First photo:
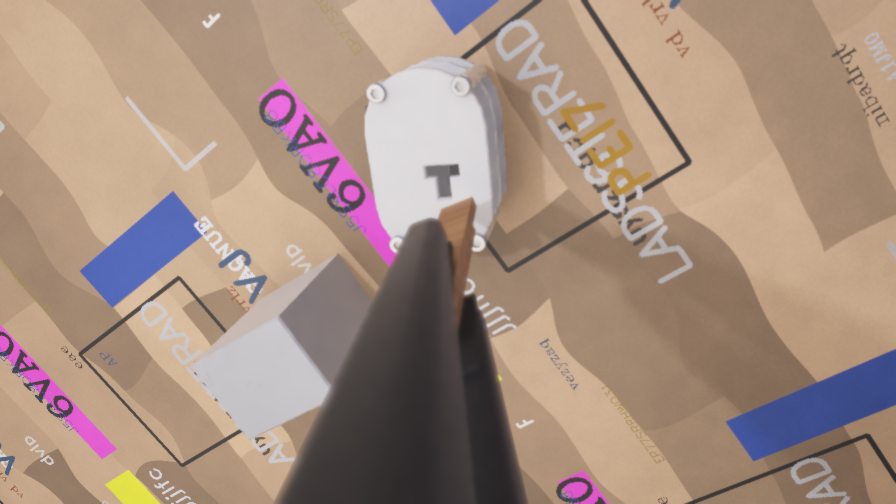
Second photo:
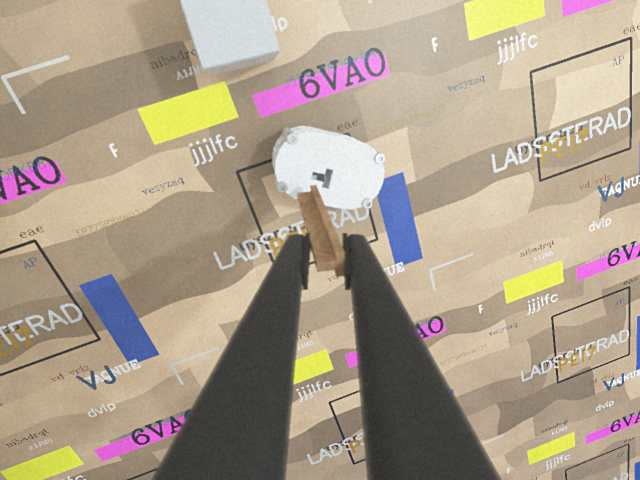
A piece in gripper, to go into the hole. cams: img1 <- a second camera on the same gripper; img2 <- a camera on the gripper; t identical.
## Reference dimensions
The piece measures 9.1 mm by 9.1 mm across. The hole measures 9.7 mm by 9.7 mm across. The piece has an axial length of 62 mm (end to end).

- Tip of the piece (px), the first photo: (463, 217)
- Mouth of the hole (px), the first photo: (443, 182)
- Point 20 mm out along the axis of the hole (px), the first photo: (425, 204)
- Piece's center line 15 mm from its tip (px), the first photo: (459, 236)
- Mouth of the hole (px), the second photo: (321, 177)
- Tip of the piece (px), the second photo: (307, 194)
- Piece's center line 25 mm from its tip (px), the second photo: (314, 217)
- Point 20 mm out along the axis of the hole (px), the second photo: (329, 187)
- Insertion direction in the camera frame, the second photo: [-0.18, -0.33, 0.93]
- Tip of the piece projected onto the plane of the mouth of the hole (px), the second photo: (304, 189)
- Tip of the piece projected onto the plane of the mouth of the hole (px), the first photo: (470, 205)
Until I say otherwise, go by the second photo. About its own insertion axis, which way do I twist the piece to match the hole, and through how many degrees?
Clockwise, through 17.8 degrees.
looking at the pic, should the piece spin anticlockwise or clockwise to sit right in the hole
clockwise
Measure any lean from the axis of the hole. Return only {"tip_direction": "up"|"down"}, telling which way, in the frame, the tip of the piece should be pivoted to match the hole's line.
{"tip_direction": "down"}
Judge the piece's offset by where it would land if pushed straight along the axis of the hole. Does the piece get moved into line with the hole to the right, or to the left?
right
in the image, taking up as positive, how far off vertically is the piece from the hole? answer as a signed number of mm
-5.2 mm
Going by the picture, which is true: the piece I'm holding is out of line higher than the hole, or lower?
lower
